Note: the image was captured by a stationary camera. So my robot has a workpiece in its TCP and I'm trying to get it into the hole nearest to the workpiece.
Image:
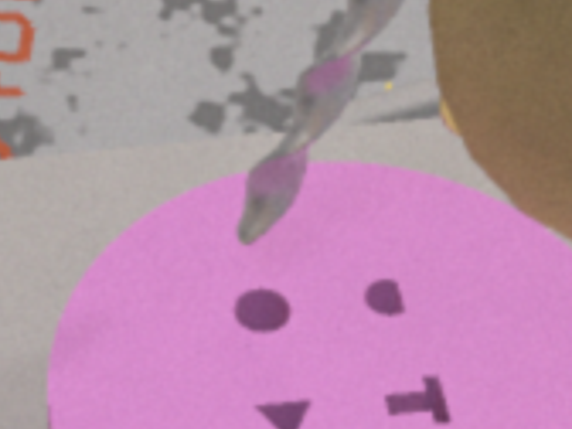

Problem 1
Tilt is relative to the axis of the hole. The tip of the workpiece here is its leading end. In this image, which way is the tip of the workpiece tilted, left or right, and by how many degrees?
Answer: Left, 18.2 degrees

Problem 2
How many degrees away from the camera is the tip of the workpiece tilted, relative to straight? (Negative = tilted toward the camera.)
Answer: -3.9°

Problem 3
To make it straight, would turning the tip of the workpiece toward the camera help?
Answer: No

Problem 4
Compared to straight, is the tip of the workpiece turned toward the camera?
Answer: Yes

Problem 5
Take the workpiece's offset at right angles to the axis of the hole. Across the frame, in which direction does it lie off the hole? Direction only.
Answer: left

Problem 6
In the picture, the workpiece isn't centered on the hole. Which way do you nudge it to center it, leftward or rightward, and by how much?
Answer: Rightward, 2.3 mm

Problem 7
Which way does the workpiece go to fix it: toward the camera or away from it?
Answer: Toward the camera, 4.7 mm.
